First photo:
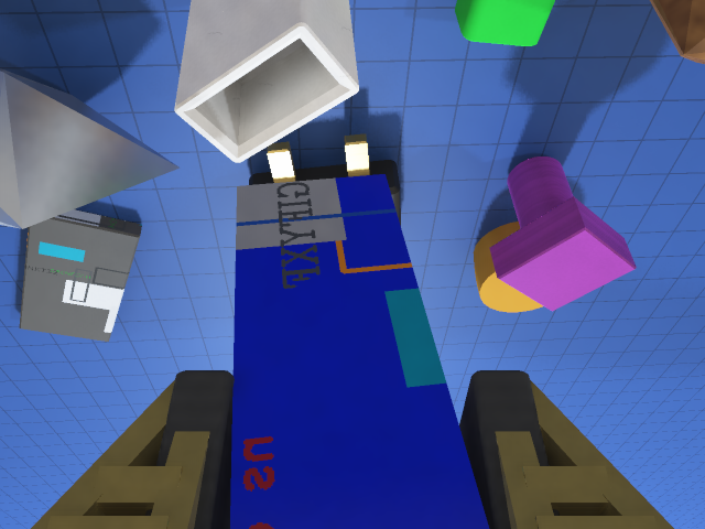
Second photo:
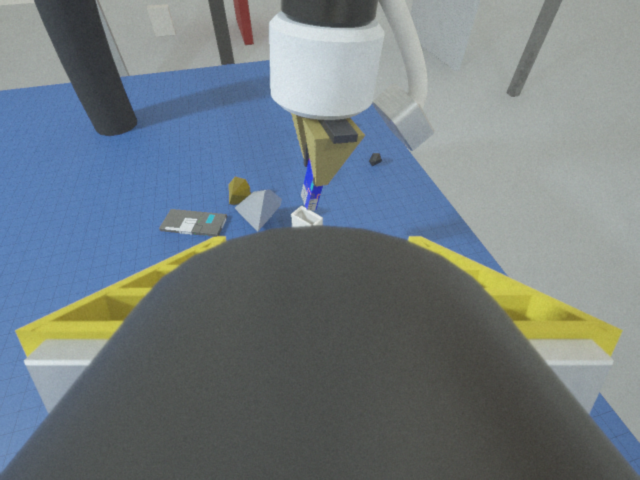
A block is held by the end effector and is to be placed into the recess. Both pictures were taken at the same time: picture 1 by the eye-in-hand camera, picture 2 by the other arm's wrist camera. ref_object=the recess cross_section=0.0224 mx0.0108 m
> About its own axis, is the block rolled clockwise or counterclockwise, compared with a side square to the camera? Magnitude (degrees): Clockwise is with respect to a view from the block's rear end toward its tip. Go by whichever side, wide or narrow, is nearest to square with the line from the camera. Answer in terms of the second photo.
Counterclockwise, 25°

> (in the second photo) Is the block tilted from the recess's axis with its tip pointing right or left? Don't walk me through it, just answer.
Left

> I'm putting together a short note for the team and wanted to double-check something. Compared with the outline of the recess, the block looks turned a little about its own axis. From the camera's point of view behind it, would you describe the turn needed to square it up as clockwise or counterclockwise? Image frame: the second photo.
Counterclockwise

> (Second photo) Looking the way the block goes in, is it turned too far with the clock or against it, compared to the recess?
With it

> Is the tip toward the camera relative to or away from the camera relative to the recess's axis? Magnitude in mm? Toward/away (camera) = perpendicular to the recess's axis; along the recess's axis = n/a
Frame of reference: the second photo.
Toward, 7 mm

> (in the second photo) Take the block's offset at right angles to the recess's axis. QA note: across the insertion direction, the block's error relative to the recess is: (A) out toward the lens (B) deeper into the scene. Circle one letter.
A
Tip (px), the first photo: (313, 205)
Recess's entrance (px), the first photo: (266, 101)
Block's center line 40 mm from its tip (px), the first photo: (345, 445)
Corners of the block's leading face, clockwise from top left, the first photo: (237, 184), (384, 172), (383, 223), (245, 235)
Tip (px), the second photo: (308, 202)
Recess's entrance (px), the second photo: (306, 216)
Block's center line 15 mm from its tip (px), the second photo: (311, 190)
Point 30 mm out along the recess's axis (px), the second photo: (306, 192)
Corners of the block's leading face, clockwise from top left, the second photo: (300, 195), (310, 194), (316, 210), (306, 211)
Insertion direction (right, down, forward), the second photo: [0.01, 0.67, 0.74]
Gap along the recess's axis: 24 mm
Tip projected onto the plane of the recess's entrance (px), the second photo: (309, 220)
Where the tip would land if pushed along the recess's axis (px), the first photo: (309, 98)
